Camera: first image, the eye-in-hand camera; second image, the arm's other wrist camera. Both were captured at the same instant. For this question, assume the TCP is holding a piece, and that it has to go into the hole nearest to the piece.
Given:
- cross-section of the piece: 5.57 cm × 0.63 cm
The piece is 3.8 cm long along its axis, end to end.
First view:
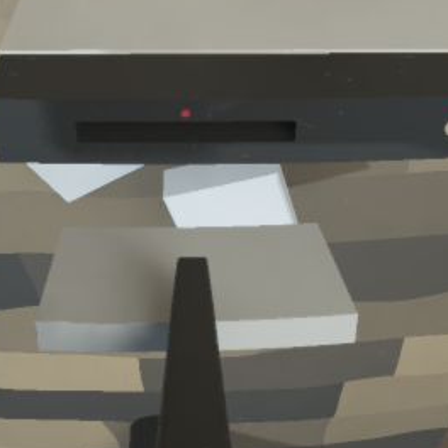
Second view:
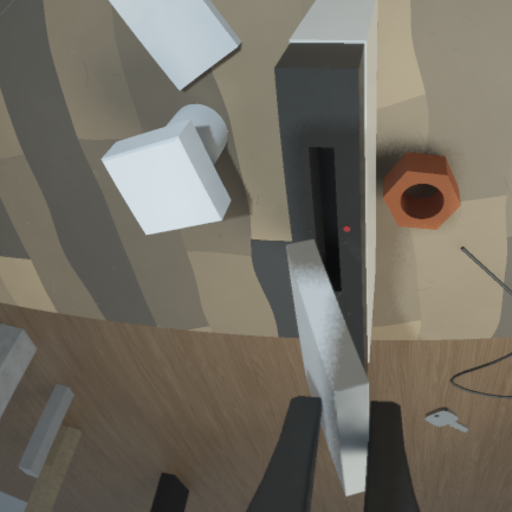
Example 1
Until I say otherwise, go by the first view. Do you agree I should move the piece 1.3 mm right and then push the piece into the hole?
Not yet. That move goes the wrong way. Tilt the piece's back end 22° to the far side, pivoting on its leading end. Shift the piece 1.3 mm left. Then slide it straight in.
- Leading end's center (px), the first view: (190, 239)
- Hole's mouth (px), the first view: (185, 132)
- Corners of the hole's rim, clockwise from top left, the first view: (74, 121), (296, 120), (294, 141), (77, 142)
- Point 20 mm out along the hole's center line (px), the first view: (185, 187)
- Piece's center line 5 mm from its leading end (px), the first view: (191, 249)
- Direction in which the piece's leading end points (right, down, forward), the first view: [-0.07, -0.20, 0.98]
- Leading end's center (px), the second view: (309, 321)
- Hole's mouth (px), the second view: (326, 227)
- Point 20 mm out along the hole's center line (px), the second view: (317, 273)
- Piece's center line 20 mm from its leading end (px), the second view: (330, 385)
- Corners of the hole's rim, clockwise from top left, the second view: (308, 146), (334, 147), (341, 291), (320, 290)
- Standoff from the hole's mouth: 36.4 mm
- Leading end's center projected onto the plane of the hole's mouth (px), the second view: (326, 230)
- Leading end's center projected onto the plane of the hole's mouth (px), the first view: (190, 132)
